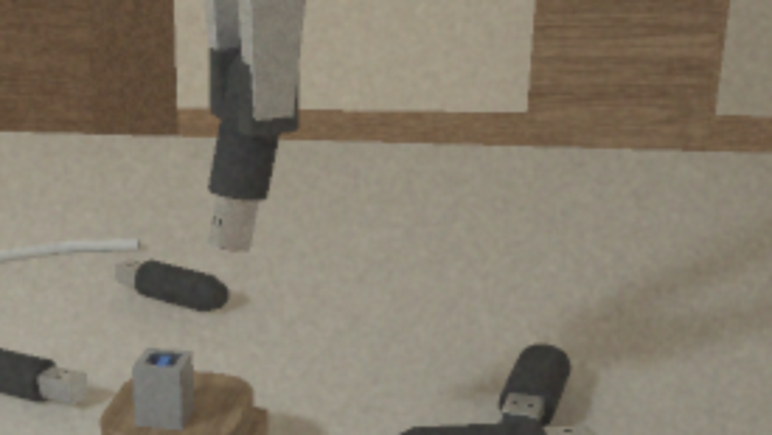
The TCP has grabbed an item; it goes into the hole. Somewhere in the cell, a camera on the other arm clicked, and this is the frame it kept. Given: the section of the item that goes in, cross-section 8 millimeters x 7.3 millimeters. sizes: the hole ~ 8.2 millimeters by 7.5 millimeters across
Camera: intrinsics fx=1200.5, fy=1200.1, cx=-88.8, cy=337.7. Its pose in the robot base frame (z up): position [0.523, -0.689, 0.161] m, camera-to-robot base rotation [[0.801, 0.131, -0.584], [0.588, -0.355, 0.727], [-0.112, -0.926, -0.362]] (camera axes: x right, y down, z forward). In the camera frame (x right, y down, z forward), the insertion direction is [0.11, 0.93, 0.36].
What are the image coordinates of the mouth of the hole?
(162, 358)
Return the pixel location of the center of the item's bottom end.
(227, 247)
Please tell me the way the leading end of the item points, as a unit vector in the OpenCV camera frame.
[-0.11, 0.95, 0.28]
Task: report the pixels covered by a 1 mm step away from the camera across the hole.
1.6
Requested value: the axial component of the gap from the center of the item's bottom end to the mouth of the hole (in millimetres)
27.4 mm
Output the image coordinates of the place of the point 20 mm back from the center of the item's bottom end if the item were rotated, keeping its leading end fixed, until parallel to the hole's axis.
(225, 161)
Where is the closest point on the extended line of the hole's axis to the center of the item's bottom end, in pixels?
(158, 250)
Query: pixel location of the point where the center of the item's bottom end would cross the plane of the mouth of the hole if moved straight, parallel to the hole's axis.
(229, 357)
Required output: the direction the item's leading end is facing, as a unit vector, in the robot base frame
[-0.13, -0.20, -0.97]
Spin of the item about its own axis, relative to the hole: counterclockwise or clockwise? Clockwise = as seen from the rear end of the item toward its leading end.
Counterclockwise
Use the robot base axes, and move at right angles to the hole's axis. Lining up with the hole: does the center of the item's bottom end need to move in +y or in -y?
-y
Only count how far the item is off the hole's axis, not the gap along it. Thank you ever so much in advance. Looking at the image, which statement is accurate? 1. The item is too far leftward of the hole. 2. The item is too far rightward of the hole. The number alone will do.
2
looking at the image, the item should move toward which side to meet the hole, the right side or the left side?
the left side
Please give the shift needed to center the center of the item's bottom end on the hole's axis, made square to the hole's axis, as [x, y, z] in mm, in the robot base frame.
[-14.1, -6.5, 0.0]
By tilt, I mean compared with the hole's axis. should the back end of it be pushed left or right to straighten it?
left
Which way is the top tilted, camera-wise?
Away from the camera.
